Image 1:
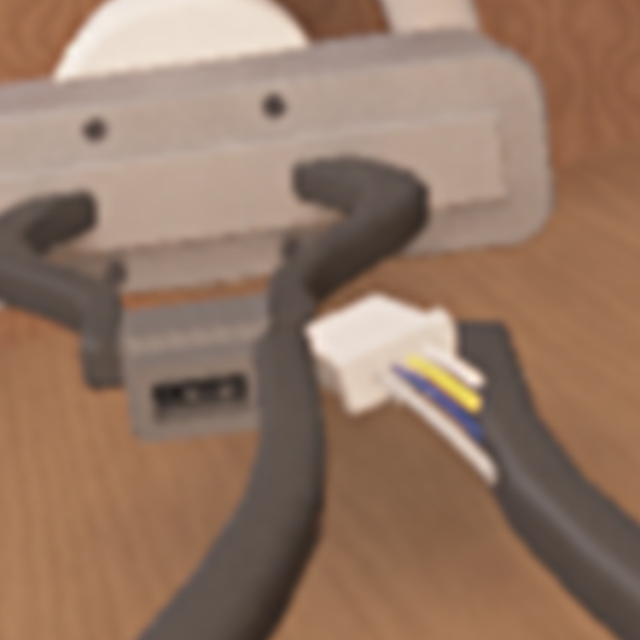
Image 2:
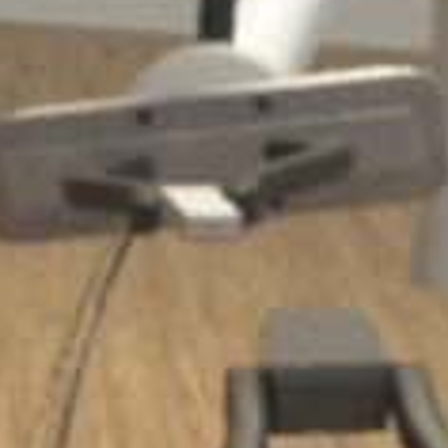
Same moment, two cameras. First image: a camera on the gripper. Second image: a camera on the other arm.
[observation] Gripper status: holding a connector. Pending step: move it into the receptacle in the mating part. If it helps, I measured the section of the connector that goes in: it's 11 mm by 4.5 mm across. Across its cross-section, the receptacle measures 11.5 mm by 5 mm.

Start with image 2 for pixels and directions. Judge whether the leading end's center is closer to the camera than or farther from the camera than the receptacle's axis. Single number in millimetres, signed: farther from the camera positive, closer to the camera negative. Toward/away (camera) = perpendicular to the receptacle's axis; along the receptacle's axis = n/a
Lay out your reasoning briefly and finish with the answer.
Image 2: leading end at (212, 226), receptacle at (312, 329)
Image 1: leading end at (339, 335), receptacle at (201, 398)
Let g be the gap along the axis, d the offset away from image 2's camera, and s the offset to the right in image 2
s ≈ -14.9 mm
In image 2 it looks 21.5 mm out along the axis: 0.48 g - 0.88 d - 0.07 s = 21.5
In image 1 it looks -6.1 mm out along the axis: 0.29 g + 0.96 d + 0.02 s = -6.1
Solving: g = 20.3 mm, d = -12.2 mm
Answer: -12.2
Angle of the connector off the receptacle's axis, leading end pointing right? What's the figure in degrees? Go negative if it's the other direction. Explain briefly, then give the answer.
Leading end at (212, 226)
10 mm back along its center line: (193, 207)
If it were straight, that would be at (212, 205)
The difference has a component of 18.5 px left
At about 5.27 px/mm, that's 18.5 / 5.27 = 3.5 mm
Its back end leans asin(3.5 / 10) = 20° that way, so its leading end points right
Answer: 20
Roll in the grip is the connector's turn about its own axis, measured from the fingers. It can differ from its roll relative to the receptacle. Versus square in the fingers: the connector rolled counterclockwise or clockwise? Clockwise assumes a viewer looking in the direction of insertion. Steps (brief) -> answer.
Across its leading end, its midline runs from (211, 237) to (214, 214)
Square in the fingers, that would run from (214, 237) to (211, 214)
So it's rolled about 16° counterclockwise
Answer: Counterclockwise
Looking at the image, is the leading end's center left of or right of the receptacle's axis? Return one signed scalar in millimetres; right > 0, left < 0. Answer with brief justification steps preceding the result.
Leading end at (212, 226), receptacle at (312, 329)
Gap along the axis ≈ 20.4 mm
Pushed straight in, it lands at (214, 274)
Its miss has a component of 89.9 px left
Scale that way ≈ 6.02 px/mm
Offset = 89.9 / 6.02 = 14.9 mm
Answer: -14.9
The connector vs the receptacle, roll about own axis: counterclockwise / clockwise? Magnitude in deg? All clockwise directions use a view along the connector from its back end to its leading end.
11° counterclockwise
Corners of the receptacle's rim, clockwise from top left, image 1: (150, 383), (247, 371), (252, 412), (155, 425)
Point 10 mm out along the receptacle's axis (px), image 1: (202, 424)
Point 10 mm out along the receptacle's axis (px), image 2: (306, 302)
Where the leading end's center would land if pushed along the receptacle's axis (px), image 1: (324, 290)
